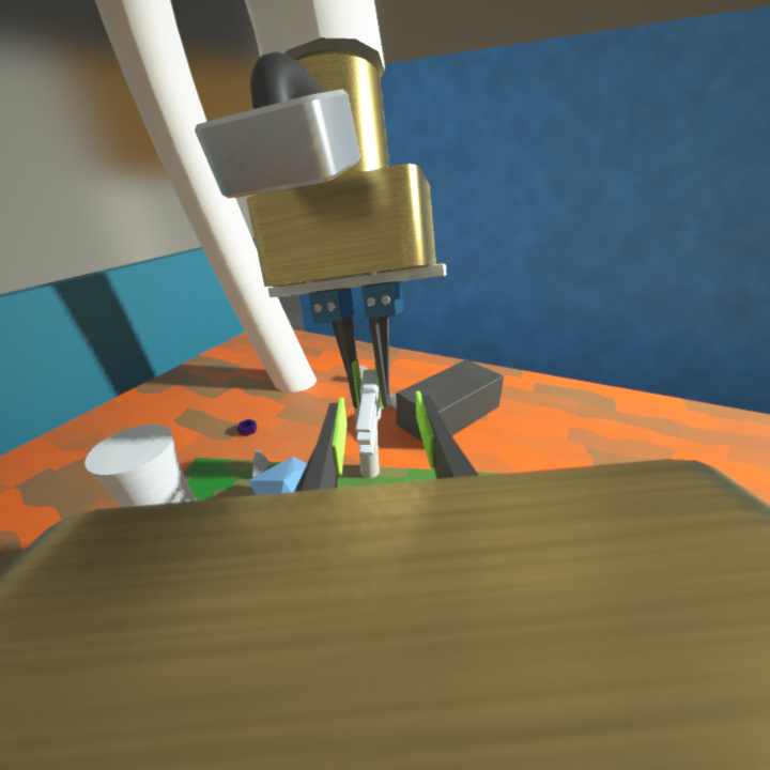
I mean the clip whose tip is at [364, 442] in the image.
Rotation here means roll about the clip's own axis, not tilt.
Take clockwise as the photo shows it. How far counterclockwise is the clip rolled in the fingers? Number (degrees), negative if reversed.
-10
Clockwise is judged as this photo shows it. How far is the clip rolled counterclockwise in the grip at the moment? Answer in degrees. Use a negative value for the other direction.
-10
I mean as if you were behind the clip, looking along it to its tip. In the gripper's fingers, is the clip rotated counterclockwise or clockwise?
counterclockwise
